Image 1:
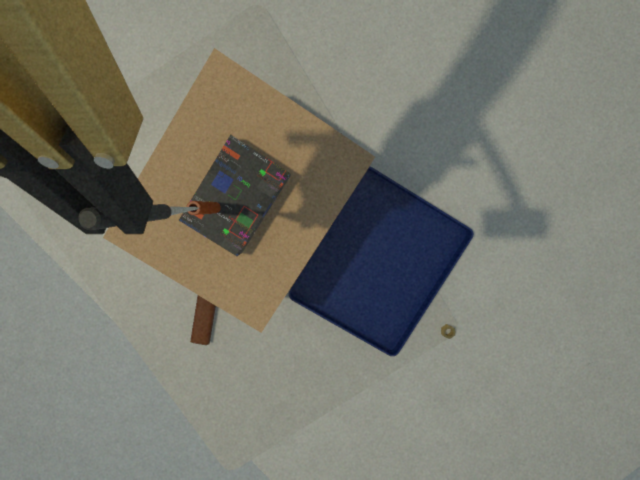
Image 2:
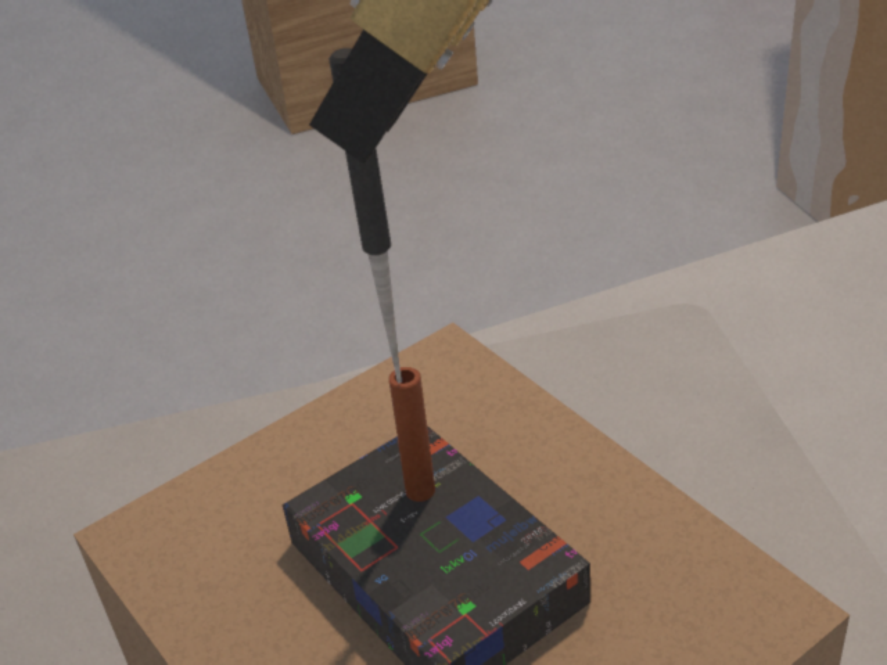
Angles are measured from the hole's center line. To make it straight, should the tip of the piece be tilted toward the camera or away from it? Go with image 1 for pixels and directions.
The tip should be tilted 2° away from the camera.

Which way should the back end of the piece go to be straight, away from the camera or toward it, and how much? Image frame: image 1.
Toward the camera, 2 degrees.

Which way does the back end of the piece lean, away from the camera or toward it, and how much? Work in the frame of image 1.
Away from the camera, 2 degrees.

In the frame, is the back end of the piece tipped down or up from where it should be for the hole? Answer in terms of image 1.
down

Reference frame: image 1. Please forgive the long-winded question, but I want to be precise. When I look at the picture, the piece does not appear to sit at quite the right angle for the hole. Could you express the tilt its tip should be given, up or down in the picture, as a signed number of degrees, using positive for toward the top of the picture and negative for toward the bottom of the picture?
-2°

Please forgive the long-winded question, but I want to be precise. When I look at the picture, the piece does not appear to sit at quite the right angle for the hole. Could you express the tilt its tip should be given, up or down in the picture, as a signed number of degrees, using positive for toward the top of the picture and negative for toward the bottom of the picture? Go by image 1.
-2°

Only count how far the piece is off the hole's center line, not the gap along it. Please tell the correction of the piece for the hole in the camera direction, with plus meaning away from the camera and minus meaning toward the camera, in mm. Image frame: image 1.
+3.7 mm

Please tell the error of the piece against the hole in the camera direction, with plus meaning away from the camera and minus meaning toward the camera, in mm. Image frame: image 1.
-3.7 mm

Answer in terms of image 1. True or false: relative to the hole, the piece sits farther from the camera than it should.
False
